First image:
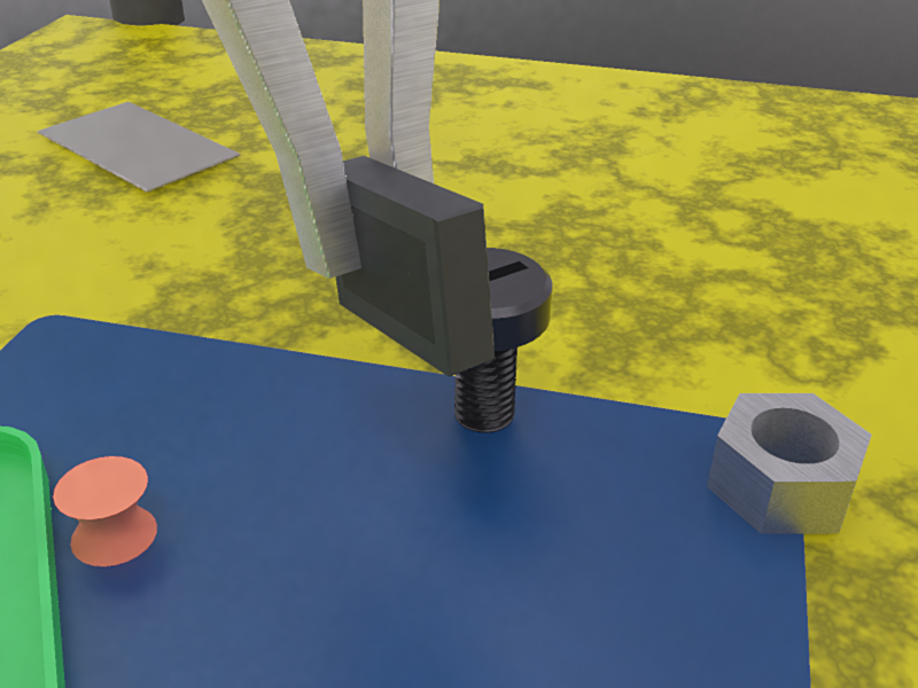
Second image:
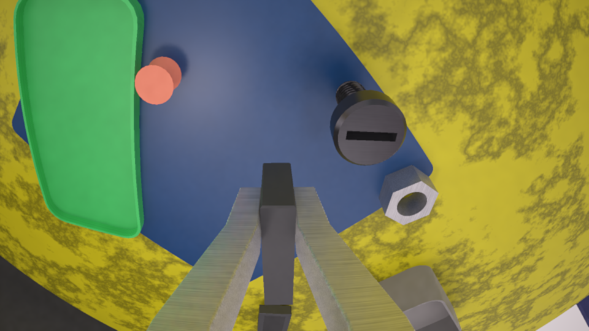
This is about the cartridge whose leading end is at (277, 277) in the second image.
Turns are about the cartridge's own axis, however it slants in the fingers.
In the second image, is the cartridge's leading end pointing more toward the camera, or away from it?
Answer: Away
